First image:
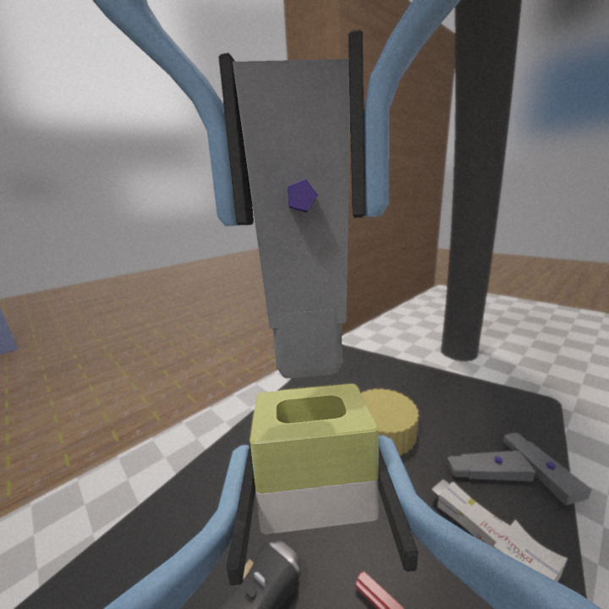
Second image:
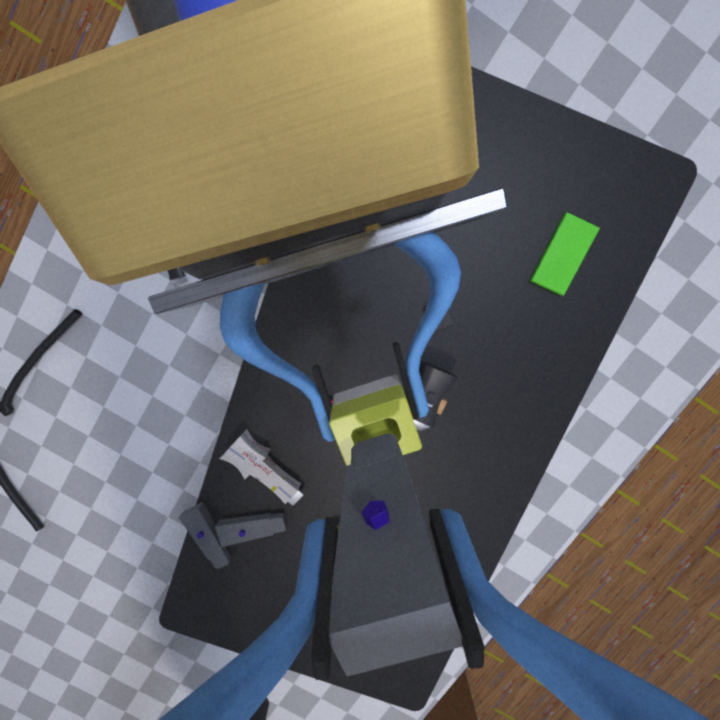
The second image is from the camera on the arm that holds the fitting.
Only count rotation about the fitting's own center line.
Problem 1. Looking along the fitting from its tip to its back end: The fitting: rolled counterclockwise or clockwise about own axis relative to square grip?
clockwise
